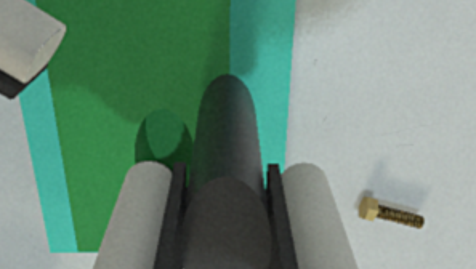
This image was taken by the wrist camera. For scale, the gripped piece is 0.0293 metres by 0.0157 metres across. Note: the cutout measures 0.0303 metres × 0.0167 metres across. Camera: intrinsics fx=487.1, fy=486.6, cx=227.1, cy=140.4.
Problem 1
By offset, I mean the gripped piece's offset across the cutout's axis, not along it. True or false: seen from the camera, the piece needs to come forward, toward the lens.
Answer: False

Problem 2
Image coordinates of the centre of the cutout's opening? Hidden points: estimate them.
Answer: (165, 159)

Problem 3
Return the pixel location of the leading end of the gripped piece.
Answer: (226, 126)

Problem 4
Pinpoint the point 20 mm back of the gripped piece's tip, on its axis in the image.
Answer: (226, 164)

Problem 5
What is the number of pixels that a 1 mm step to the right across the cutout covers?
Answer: 3.7

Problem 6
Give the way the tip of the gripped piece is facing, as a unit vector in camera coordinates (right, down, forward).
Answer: [0.00, -0.45, 0.89]

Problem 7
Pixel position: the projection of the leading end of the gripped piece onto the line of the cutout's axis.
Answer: (165, 160)

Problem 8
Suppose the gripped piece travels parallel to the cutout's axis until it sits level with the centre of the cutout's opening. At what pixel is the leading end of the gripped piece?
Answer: (226, 126)
